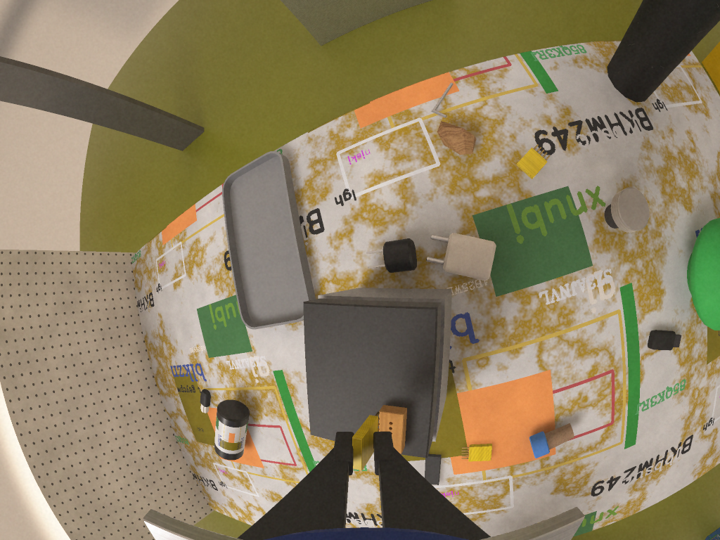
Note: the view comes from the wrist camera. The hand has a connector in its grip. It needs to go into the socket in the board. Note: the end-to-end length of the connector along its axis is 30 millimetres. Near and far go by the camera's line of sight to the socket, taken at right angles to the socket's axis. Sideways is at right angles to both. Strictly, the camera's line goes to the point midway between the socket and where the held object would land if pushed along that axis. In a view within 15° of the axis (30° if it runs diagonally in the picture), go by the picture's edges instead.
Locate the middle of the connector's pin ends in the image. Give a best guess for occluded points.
(378, 423)
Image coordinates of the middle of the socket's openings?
(390, 433)
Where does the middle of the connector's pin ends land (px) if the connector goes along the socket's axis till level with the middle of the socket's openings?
(384, 414)
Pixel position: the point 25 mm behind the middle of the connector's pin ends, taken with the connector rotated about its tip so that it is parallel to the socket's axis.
(360, 449)
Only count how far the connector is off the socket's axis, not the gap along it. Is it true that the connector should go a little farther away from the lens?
Yes
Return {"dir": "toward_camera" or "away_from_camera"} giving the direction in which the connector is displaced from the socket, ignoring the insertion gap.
{"dir": "toward_camera"}
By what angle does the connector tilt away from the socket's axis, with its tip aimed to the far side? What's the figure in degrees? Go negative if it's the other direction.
0.1
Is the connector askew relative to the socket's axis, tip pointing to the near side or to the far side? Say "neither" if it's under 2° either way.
neither
